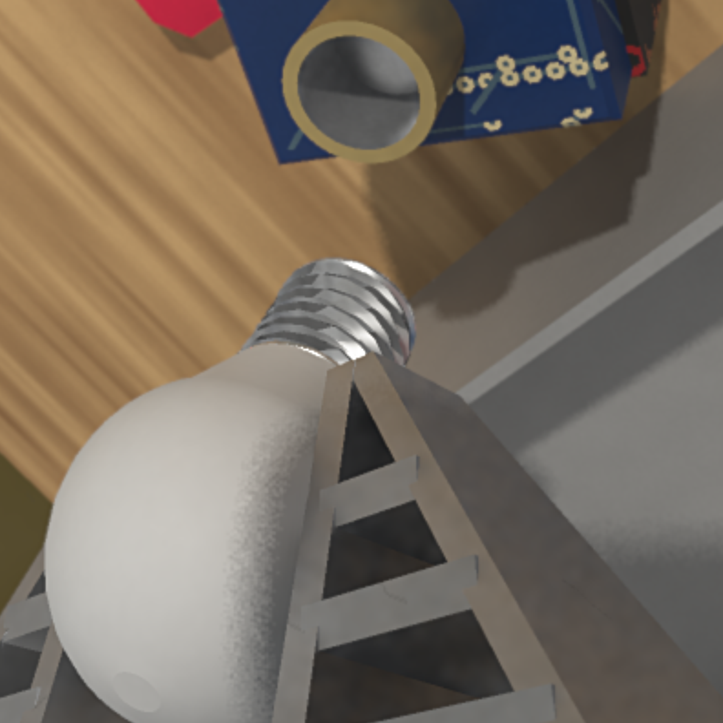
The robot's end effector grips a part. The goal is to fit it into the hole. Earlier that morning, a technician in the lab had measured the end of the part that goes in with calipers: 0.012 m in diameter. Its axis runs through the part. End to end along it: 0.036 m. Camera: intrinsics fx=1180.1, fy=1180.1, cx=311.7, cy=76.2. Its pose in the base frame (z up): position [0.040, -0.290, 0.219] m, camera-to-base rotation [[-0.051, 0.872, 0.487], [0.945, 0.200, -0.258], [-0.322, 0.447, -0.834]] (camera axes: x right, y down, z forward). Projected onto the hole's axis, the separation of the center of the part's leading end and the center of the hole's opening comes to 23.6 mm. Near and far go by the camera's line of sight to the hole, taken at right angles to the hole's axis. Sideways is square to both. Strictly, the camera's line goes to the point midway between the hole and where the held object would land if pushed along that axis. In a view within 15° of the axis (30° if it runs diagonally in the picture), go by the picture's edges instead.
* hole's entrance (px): (357, 93)
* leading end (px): (350, 314)
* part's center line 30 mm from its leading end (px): (186, 604)
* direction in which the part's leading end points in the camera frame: [0.36, -0.42, 0.83]
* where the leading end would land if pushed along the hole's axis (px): (420, 167)
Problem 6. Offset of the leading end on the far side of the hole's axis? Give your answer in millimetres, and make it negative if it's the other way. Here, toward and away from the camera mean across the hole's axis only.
4.0
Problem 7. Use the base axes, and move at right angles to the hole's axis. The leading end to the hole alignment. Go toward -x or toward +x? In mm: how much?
-x, 6.8 mm
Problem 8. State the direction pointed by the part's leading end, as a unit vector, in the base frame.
[0.02, 0.04, -1.00]
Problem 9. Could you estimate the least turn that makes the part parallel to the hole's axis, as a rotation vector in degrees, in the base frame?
[-2, 1, 0]
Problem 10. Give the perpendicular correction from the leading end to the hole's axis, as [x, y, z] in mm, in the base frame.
[-6.8, -7.0, 0.0]
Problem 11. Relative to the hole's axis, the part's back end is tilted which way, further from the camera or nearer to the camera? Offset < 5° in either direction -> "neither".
neither
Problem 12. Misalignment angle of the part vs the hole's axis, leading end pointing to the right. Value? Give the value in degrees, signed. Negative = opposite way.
3
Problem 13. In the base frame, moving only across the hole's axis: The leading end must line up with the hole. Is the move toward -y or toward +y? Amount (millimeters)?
-y, 7.0 mm
